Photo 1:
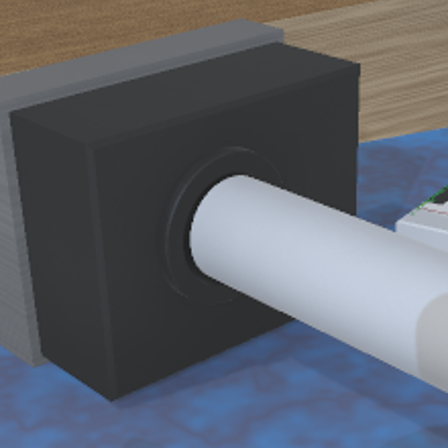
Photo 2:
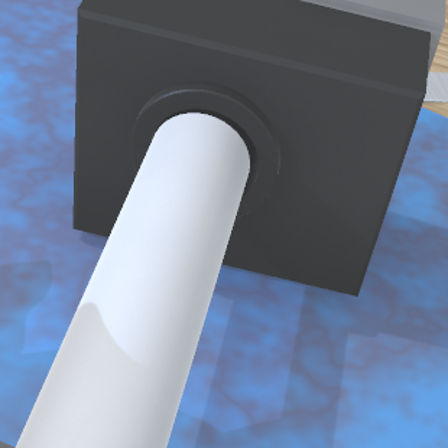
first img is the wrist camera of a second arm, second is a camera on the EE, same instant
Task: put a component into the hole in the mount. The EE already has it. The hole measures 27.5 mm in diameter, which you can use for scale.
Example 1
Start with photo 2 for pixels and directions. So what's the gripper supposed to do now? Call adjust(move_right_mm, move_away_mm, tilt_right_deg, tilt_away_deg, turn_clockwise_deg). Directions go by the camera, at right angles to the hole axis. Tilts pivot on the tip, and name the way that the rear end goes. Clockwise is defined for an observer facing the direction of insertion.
adjust(0.8, 1.0, 0, 0, 0)
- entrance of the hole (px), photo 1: (229, 229)
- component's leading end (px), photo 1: (231, 227)
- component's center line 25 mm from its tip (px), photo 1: (306, 260)
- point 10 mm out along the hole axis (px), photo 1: (258, 242)
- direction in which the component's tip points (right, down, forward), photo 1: [-0.64, -0.37, 0.67]
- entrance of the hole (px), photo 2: (203, 160)
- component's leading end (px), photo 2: (200, 159)
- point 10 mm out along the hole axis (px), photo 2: (195, 183)
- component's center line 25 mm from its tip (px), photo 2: (178, 219)
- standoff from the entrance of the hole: 2 mm
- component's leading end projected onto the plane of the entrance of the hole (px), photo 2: (201, 155)
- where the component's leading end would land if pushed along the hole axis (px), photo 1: (227, 225)
